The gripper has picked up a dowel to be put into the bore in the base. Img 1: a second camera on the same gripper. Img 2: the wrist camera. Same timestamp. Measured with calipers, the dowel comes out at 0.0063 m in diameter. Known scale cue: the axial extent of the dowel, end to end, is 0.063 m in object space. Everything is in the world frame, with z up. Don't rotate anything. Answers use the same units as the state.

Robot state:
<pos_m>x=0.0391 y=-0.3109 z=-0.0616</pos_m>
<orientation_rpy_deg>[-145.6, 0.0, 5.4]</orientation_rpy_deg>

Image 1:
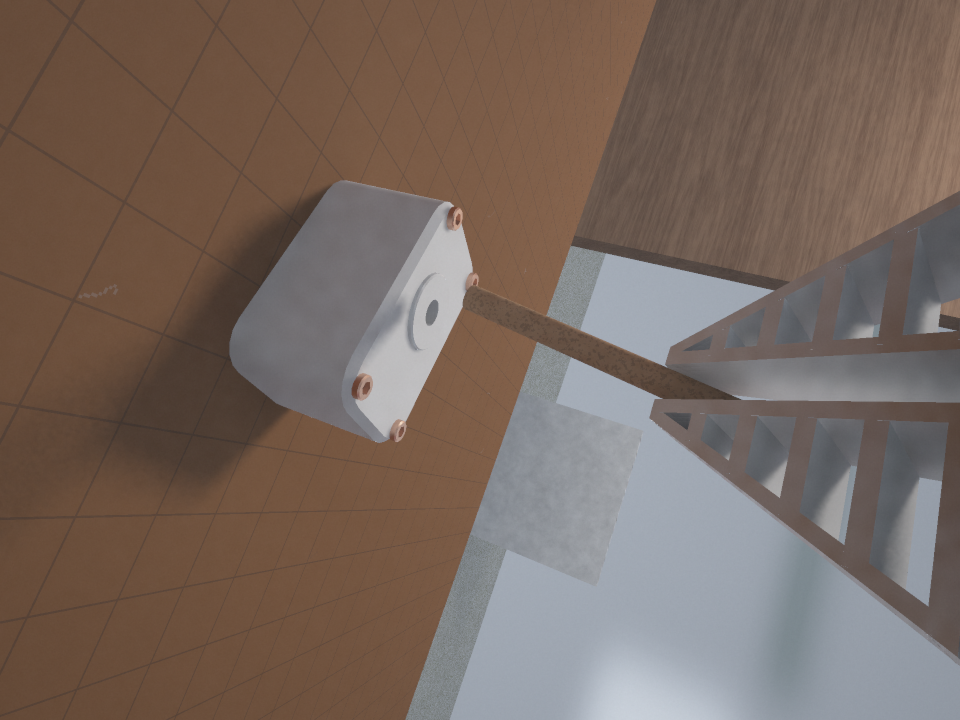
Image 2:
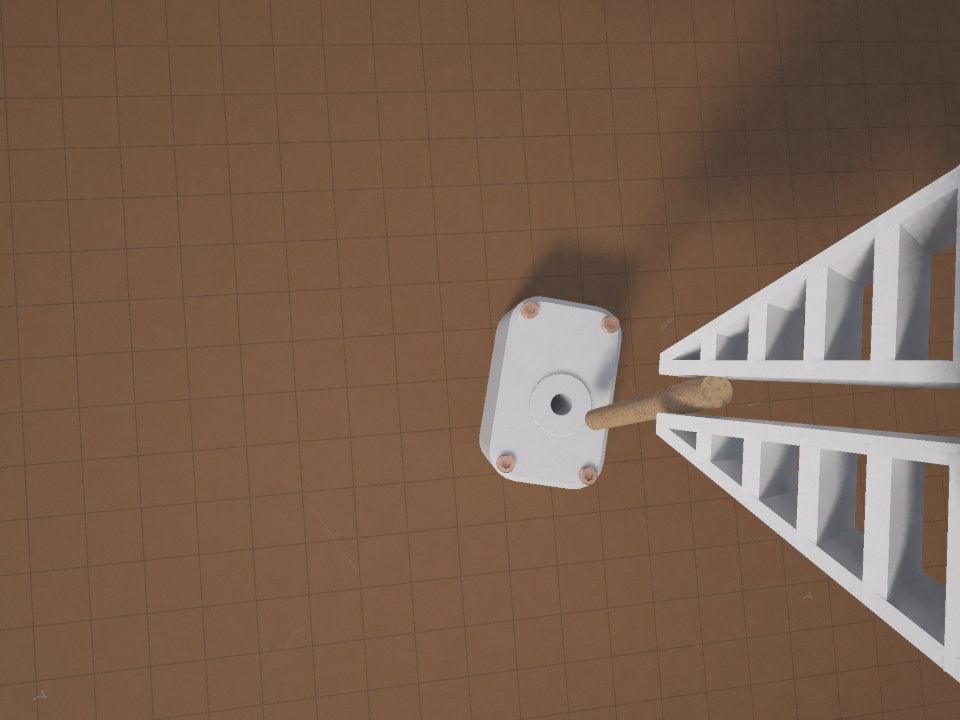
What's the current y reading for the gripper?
-0.3109
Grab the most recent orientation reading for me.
[-145.6, 0.0, 5.4]
